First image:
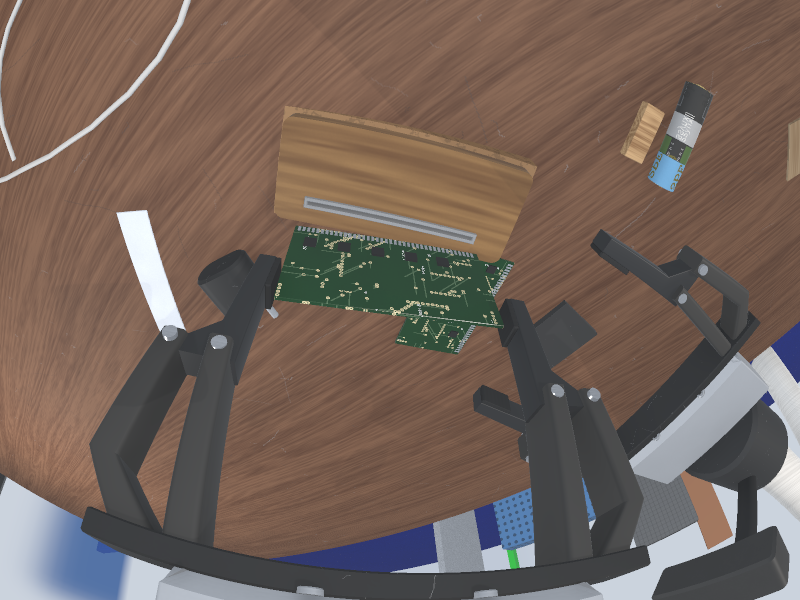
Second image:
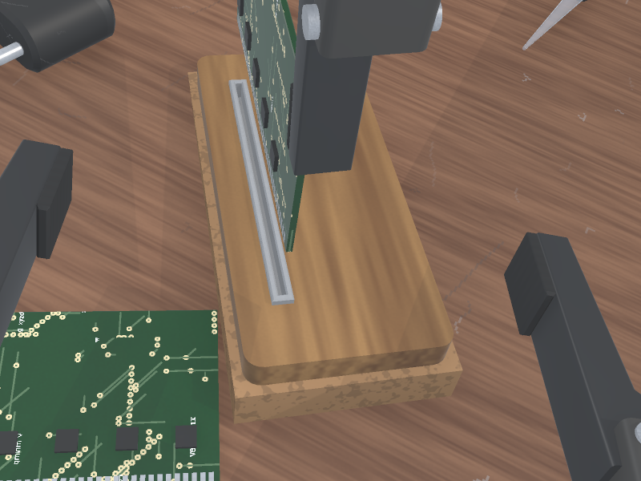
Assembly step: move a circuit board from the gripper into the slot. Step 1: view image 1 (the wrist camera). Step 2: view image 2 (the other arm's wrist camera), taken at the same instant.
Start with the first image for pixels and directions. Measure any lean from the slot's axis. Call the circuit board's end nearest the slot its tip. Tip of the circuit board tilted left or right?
Left

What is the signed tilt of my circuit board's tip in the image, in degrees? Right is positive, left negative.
-5°

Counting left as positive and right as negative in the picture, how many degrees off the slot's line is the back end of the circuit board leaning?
-5°
